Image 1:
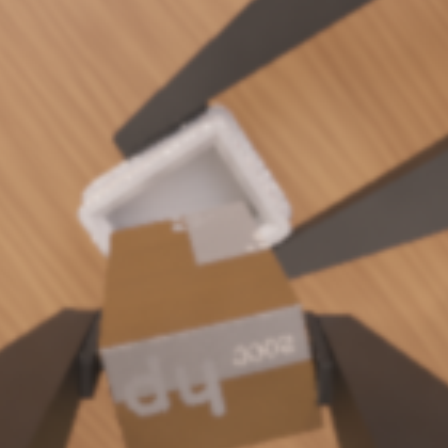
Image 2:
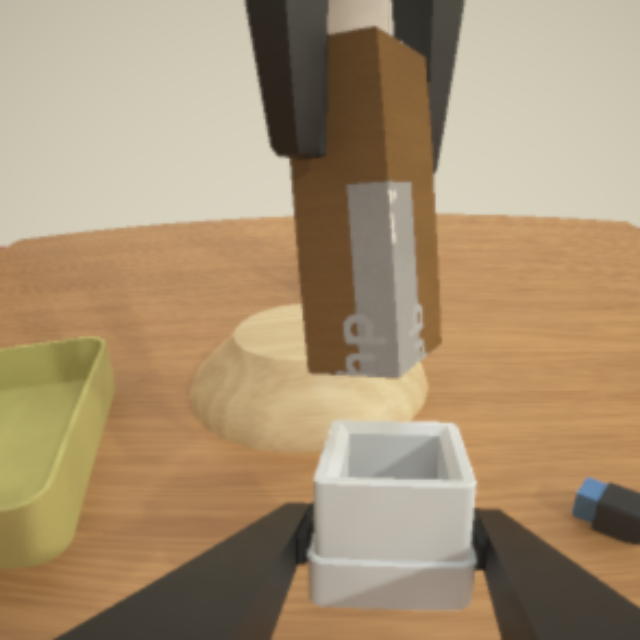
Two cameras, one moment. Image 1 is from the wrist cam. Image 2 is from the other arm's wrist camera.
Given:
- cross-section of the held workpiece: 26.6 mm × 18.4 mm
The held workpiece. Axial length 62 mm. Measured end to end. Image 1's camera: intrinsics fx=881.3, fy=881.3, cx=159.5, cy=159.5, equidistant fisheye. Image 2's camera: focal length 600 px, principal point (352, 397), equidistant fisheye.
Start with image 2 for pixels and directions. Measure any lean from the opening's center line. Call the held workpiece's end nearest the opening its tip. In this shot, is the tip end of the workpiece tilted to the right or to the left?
It's tilted to the right.
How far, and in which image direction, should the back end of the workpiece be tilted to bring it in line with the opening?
4° to the right
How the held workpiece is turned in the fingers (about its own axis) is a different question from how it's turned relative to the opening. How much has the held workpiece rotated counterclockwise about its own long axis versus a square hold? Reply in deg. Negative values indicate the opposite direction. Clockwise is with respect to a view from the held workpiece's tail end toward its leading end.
+13
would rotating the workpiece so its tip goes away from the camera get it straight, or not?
no
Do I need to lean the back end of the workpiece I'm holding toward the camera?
No.
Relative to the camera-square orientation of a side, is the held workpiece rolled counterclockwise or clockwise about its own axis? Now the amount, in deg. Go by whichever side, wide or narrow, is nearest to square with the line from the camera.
Clockwise, 23°
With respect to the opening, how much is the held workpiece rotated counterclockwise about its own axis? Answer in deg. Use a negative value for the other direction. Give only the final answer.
-21
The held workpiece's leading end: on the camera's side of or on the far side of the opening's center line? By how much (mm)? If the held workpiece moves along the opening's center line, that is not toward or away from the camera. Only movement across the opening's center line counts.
Far side, 1 mm
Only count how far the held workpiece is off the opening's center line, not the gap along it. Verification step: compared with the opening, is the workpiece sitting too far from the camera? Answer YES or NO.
YES
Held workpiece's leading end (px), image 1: (186, 260)
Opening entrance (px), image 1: (184, 222)
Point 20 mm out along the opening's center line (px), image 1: (180, 243)
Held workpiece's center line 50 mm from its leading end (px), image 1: (207, 357)
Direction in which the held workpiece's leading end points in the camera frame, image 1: [-0.03, -0.17, 0.99]
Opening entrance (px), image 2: (394, 448)
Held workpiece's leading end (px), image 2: (379, 357)
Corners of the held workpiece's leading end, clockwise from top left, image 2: (308, 373), (363, 341), (441, 344), (399, 379)
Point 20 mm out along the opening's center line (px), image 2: (397, 353)
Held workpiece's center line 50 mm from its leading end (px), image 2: (362, 107)
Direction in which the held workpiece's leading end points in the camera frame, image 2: [0.07, 0.95, 0.31]
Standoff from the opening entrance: 19 mm
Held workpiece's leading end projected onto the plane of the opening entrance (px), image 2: (377, 445)
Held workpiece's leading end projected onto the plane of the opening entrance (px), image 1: (188, 238)
